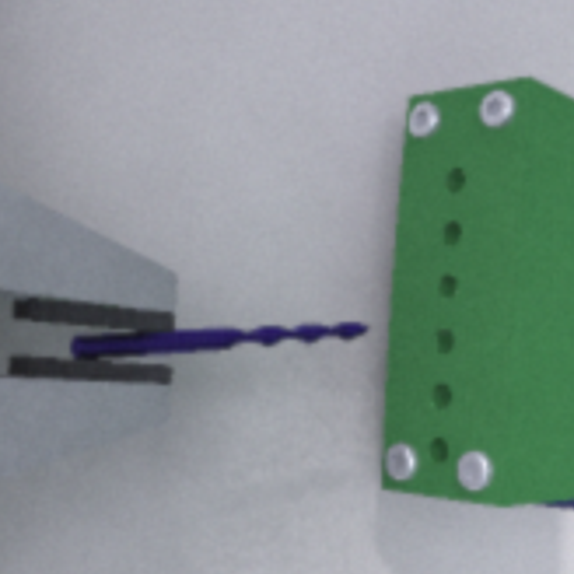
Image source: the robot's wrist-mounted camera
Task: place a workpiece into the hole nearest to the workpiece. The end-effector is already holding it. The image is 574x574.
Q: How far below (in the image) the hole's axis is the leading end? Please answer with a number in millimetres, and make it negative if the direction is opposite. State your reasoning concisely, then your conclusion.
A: Leading end at (362, 330), hole at (443, 341)
Gap along the axis ≈ 19.7 mm
Pushed straight in, it lands at (444, 339)
Its miss has a component of 2.1 px up in the image
Scale that way ≈ 5.94 px/mm
Offset = 2.1 / 5.94 = 0.4 mm
Final answer: -0.4
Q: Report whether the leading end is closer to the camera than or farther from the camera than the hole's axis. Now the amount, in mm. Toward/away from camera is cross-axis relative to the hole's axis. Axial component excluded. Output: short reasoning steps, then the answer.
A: Leading end at (362, 330), hole at (443, 341)
Gap along the axis ≈ 19.7 mm
Pushed straight in, it lands at (444, 339)
Its miss has a component of 0.8 px closer to the camera
Scale that way ≈ 4.48 px/mm
Offset = 0.8 / 4.48 = 0.2 mm
Final answer: 0.2 mm closer
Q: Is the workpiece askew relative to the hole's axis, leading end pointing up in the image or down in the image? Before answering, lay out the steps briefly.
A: Leading end at (362, 330)
30 mm back along its center line: (204, 340)
If it were straight, that would be at (204, 313)
The difference has a component of 26.3 px down in the image
At about 7.68 px/mm, that's 26.3 / 7.68 = 3.4 mm
Its rear end leans asin(3.4 / 30) = 7° that way, so its leading end points up in the image
Final answer: Up
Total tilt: 7 deg
